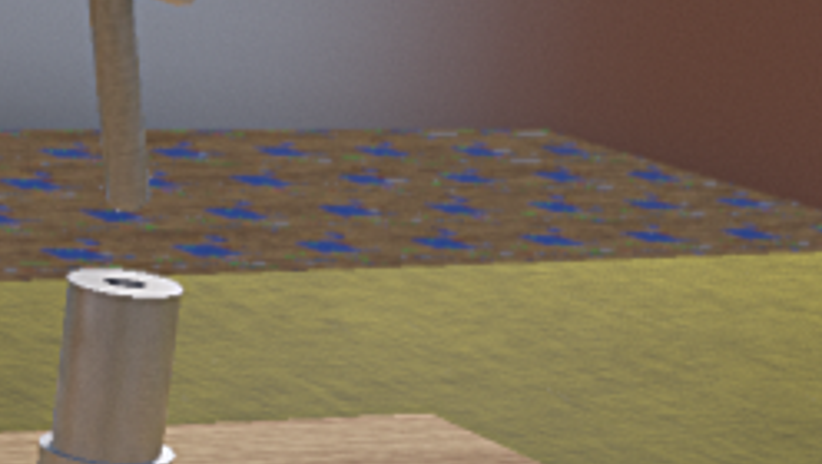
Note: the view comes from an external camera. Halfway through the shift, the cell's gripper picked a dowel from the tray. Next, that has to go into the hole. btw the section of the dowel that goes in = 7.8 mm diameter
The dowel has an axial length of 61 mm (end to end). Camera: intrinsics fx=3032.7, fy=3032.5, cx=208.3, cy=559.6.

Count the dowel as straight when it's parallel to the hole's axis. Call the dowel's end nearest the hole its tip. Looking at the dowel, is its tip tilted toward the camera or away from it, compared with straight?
away
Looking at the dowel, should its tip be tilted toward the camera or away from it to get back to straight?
toward
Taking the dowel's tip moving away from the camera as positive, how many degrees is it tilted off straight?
18°
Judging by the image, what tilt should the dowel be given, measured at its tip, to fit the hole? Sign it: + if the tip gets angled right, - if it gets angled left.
-10°
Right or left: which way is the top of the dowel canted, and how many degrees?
Left, 10 degrees
